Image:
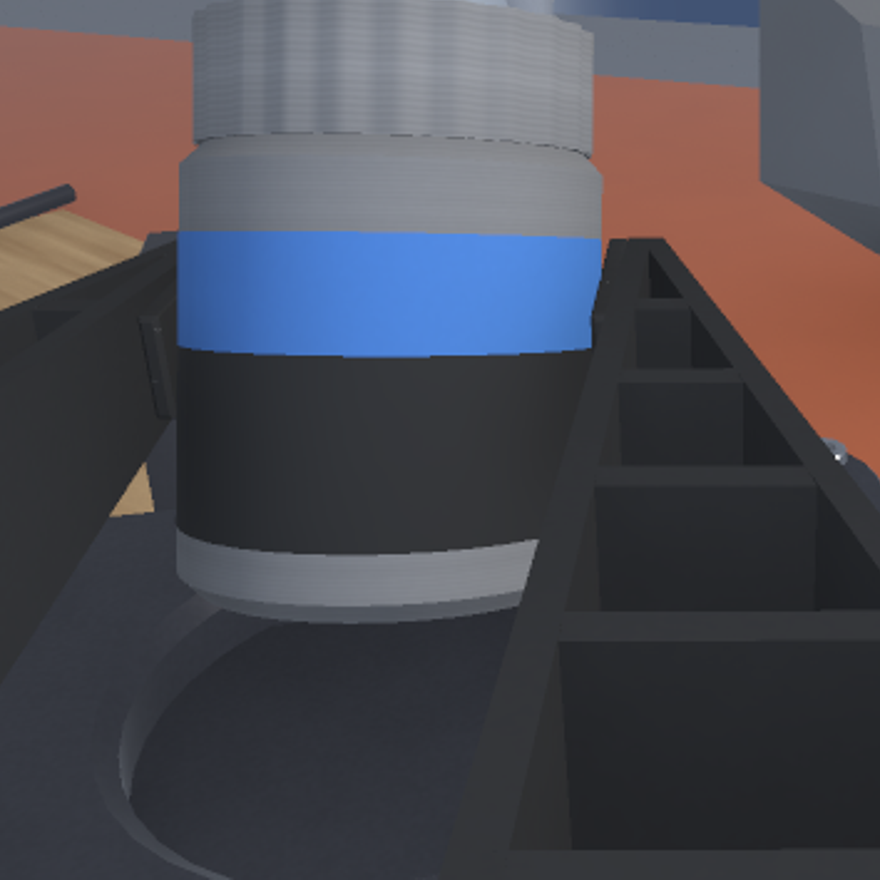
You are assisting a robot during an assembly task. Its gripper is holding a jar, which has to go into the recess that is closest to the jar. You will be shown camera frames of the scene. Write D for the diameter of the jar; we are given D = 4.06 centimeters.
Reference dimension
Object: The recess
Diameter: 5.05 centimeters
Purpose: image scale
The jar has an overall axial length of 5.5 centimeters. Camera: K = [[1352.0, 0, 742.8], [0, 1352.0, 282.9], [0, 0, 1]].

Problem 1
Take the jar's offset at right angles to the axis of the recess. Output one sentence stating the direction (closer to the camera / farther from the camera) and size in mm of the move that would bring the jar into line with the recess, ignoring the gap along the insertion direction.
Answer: Move it 5.9 mm closer to the camera.
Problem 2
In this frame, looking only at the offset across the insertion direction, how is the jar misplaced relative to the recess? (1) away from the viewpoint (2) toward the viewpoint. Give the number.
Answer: 1
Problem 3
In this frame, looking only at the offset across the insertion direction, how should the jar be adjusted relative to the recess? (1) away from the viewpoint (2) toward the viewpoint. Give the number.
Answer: 2
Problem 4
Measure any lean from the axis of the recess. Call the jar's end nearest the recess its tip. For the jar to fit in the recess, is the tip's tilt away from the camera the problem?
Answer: No
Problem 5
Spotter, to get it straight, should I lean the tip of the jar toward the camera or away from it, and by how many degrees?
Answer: Away from the camera, 21°
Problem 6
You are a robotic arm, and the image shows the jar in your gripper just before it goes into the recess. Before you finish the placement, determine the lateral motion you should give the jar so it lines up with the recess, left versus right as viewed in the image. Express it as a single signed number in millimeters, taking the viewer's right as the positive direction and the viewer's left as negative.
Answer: -1.3 mm
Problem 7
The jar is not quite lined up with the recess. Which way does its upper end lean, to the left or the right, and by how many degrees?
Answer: To the right, 7°
